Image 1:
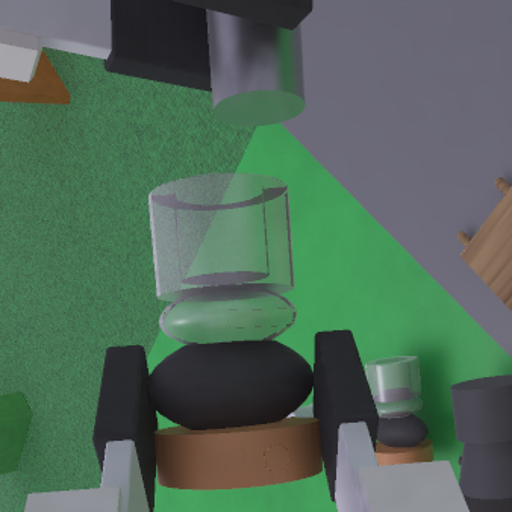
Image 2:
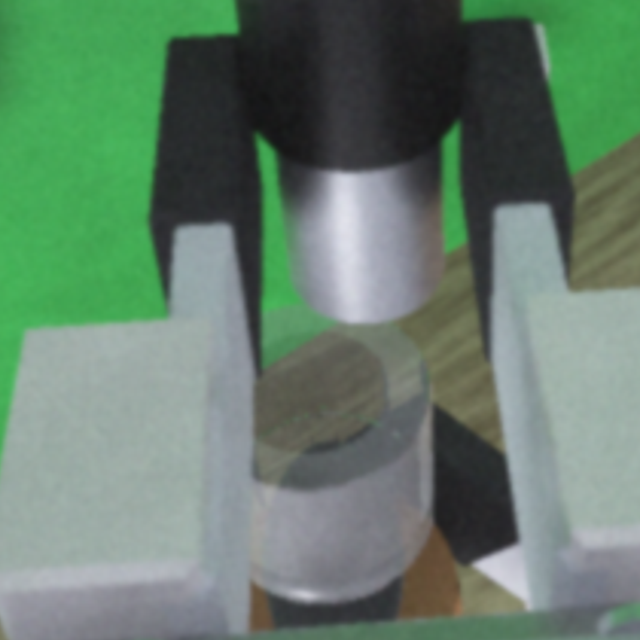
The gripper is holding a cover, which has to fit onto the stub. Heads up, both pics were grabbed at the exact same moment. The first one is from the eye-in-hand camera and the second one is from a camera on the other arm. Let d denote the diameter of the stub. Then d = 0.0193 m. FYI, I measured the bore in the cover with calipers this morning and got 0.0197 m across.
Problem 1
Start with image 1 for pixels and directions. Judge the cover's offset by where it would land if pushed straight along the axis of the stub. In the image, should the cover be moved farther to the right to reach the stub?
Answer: Yes

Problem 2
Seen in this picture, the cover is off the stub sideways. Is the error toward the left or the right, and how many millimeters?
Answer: Toward the left, 9.9 mm

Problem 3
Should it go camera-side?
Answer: Yes.

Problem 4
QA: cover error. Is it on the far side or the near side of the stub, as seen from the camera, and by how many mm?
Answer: Far side, 4.3 mm
